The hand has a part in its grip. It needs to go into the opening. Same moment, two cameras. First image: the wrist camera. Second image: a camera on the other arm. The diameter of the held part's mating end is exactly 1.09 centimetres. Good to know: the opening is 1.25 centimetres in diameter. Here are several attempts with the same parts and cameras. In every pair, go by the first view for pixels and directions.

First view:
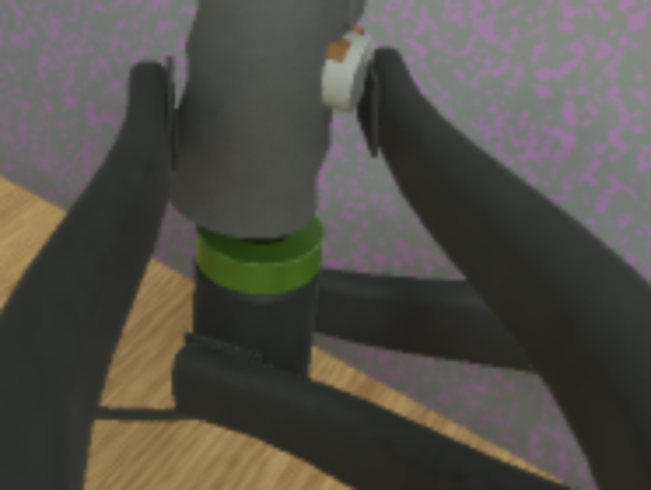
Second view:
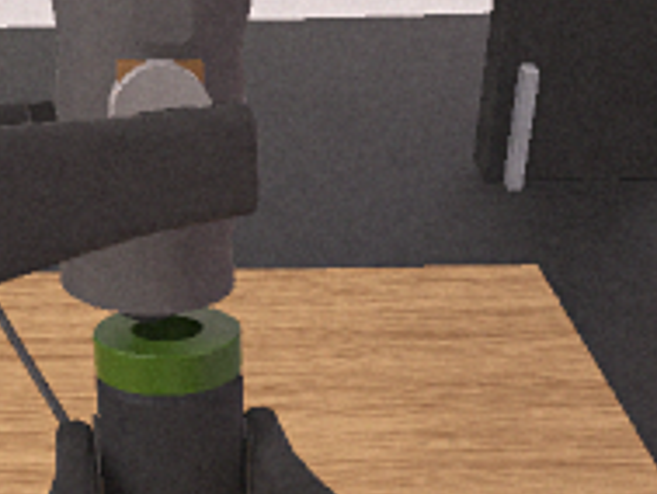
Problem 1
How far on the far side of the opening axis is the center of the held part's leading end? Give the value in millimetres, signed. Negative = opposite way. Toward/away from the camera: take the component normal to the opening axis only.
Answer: -1.4
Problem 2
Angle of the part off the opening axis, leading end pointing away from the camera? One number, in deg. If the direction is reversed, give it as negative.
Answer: -1

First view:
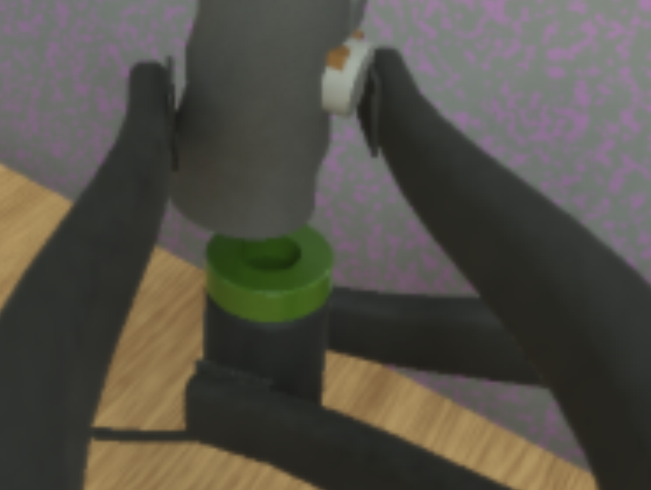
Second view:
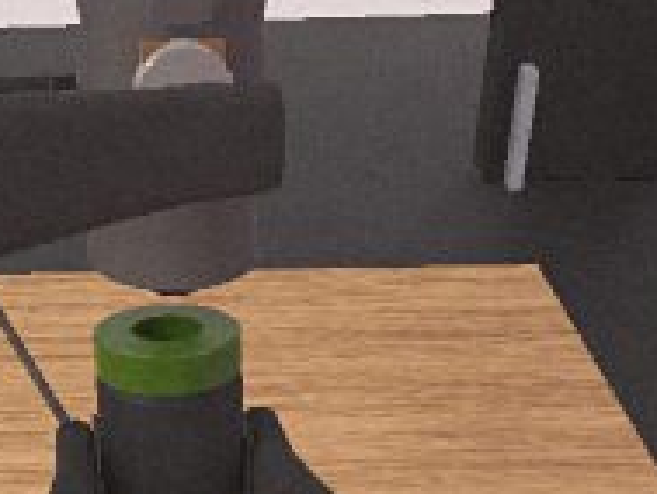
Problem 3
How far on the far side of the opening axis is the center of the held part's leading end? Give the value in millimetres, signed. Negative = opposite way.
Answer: 4.9
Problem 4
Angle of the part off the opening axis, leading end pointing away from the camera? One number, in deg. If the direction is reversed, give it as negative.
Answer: 2

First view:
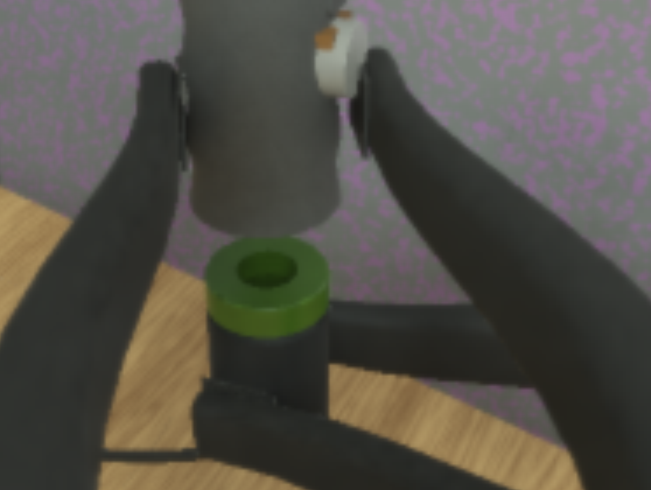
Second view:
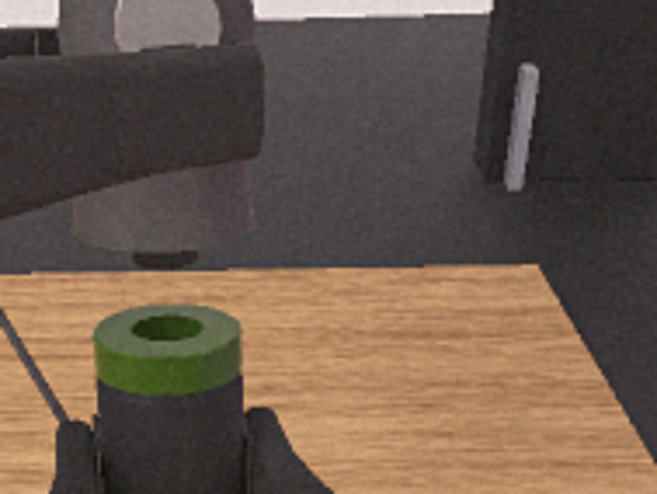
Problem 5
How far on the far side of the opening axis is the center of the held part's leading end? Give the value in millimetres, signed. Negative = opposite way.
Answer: 0.0
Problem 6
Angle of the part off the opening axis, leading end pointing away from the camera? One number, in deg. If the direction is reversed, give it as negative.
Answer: 0

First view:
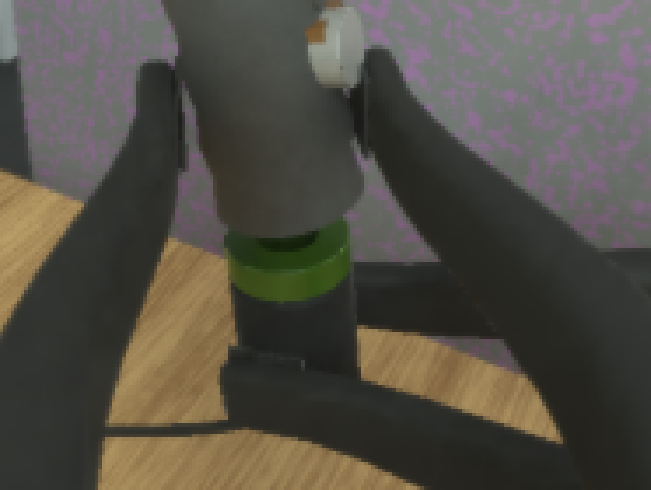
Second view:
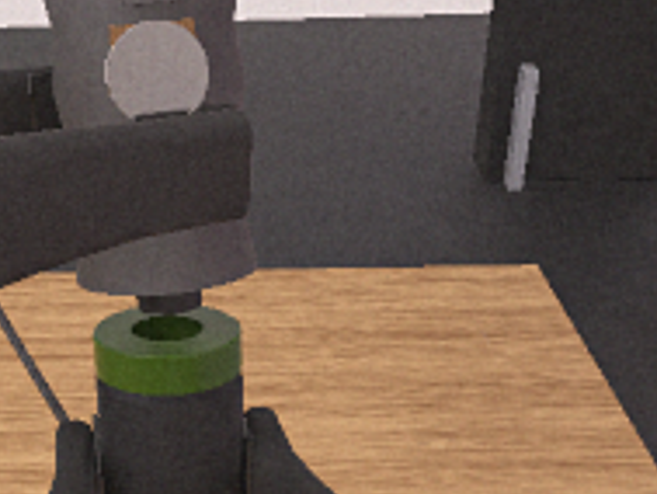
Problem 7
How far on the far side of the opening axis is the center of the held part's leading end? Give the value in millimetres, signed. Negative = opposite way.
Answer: -0.3
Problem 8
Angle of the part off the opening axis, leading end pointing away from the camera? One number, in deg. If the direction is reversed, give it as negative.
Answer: 1

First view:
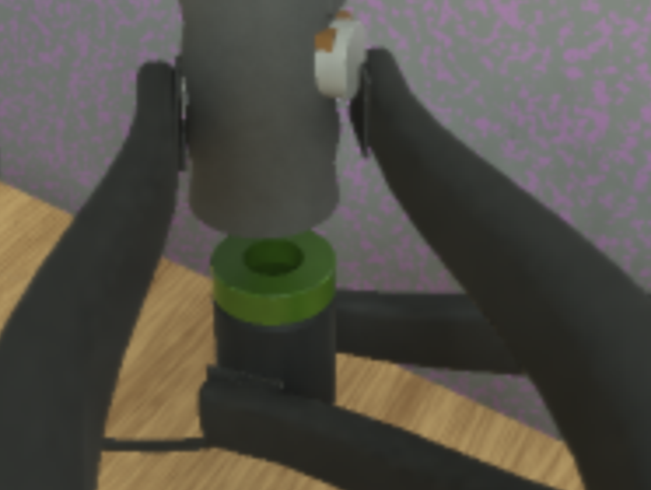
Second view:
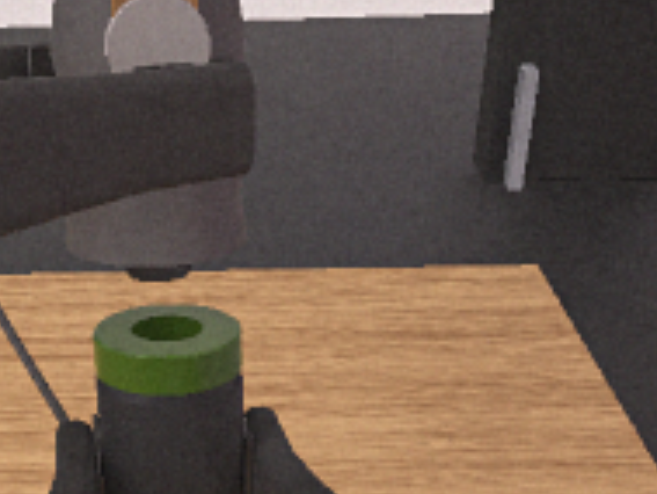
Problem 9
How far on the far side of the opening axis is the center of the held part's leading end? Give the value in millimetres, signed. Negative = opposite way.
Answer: -0.5
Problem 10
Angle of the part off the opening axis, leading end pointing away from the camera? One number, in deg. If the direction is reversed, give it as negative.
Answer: 0

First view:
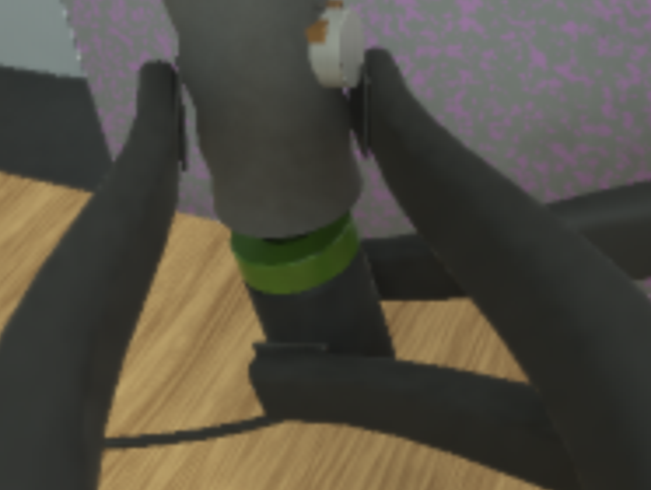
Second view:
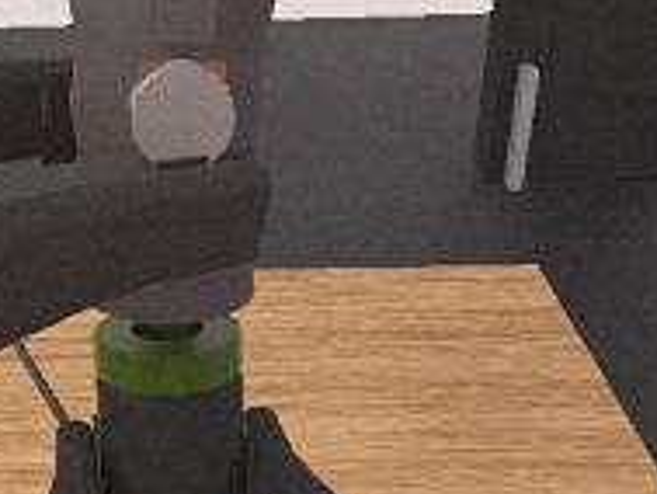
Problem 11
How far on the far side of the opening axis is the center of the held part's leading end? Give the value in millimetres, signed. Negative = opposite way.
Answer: -1.5
